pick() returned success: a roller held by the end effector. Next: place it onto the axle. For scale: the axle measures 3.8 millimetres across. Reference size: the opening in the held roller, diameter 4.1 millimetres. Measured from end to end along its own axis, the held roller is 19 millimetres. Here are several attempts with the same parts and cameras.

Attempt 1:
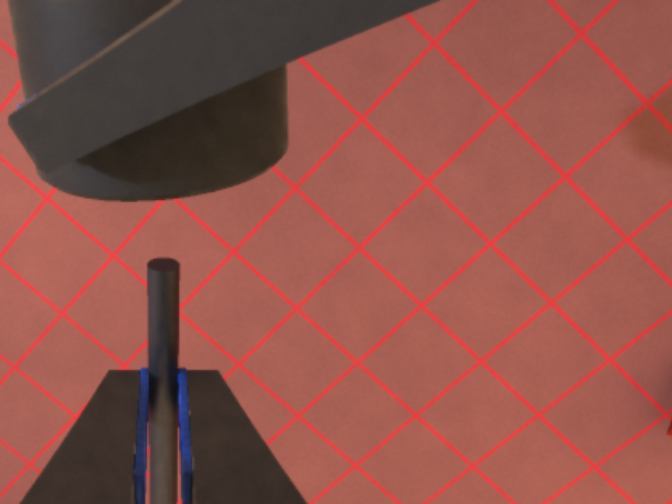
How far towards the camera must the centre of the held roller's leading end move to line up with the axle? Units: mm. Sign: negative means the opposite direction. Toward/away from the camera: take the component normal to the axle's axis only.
1.0
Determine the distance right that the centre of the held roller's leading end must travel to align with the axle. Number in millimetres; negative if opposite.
0.2
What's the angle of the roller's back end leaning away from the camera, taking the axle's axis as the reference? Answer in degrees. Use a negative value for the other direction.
2.0
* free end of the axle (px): (163, 264)

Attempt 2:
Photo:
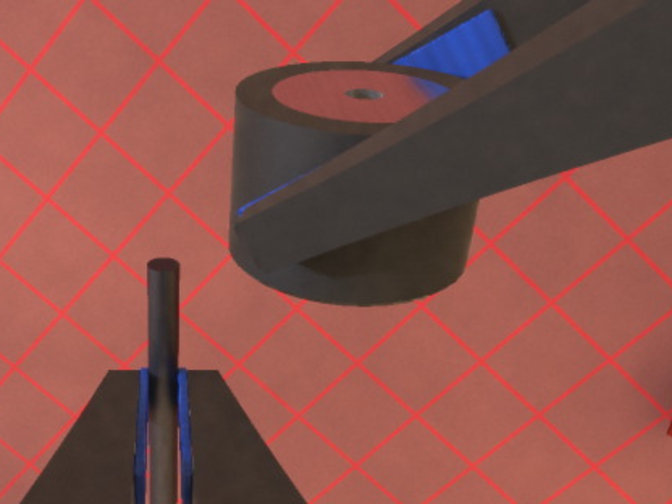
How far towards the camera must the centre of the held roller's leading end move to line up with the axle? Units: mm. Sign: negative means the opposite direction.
4.7
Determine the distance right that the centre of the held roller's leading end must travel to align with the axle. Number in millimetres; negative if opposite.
-21.2
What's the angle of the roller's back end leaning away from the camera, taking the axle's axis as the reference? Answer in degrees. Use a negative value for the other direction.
0.1
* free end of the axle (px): (163, 264)
